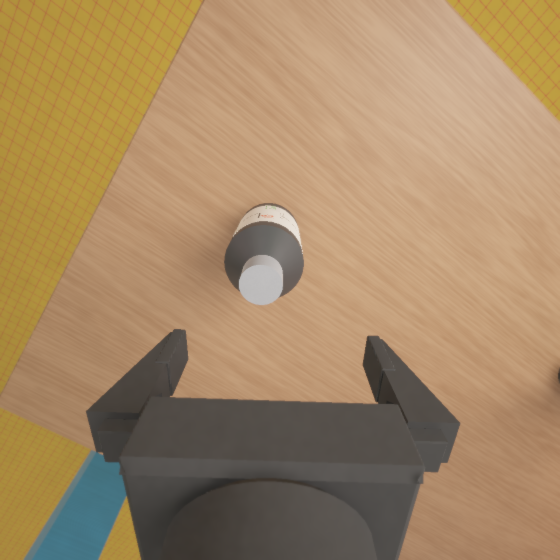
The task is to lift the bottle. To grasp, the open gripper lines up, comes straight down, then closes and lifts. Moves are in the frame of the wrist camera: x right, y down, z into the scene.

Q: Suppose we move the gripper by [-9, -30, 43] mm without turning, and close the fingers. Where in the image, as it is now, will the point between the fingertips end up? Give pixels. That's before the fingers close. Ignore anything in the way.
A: [261, 285]

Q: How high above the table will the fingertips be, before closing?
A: 131 mm

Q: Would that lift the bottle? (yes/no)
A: no
